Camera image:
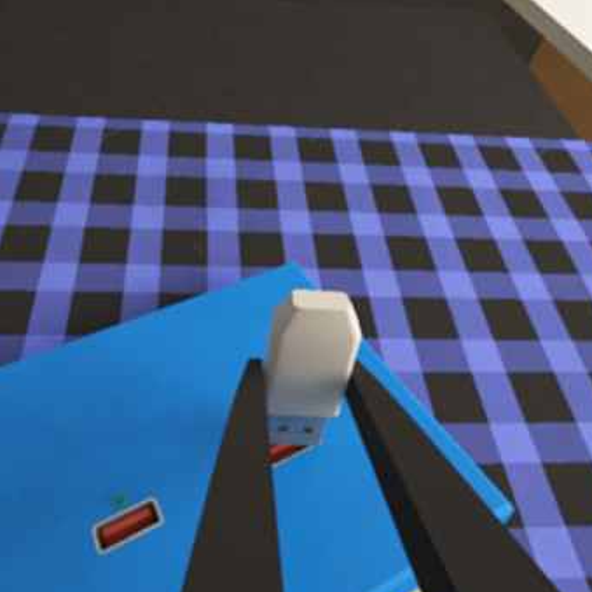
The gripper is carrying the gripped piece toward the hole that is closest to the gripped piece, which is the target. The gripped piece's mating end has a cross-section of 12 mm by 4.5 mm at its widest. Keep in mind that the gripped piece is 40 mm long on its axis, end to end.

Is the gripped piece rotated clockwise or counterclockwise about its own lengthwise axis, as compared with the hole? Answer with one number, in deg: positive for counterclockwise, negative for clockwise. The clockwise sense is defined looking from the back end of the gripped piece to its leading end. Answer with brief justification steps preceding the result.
Across its leading end, its midline runs from [264, 435] to [318, 437]
Matched to the hole, that would run from [267, 446] to [313, 426]
So it's rolled about 27° clockwise
=> -27
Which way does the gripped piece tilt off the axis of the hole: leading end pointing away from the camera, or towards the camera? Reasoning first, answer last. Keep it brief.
If it were straight, the gripped piece would be seen about 31° from end-on
It's seen about 36° from end-on
Its back end leans 36 - 31 = 5° away from the camera, so its leading end points towards the camera
=> Towards
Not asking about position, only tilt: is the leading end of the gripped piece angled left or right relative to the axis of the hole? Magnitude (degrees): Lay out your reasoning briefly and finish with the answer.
Leading end at [291, 436]
30 mm back along its center line: [312, 340]
If it were straight, that would be at [300, 348]
The difference has a component of 11.2 px right
At about 5.39 px/mm, that's 11.2 / 5.39 = 2.1 mm
Its back end leans asin(2.1 / 30) = 4° that way, so its leading end points left
=> Left, 4 deg
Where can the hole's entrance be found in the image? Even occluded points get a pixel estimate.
[290, 444]
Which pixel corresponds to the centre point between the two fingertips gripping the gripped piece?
[302, 372]
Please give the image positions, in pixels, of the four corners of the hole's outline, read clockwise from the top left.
[261, 446], [308, 423], [319, 441], [272, 465]
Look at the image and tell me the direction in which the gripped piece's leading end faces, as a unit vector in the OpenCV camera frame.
[-0.07, 0.82, 0.57]
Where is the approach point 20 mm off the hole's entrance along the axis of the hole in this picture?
[296, 391]
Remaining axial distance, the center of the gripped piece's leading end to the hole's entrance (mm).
3.1 mm
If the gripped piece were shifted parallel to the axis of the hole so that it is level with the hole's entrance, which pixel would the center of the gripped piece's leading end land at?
[290, 443]
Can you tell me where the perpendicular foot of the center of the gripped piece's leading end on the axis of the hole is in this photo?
[291, 436]
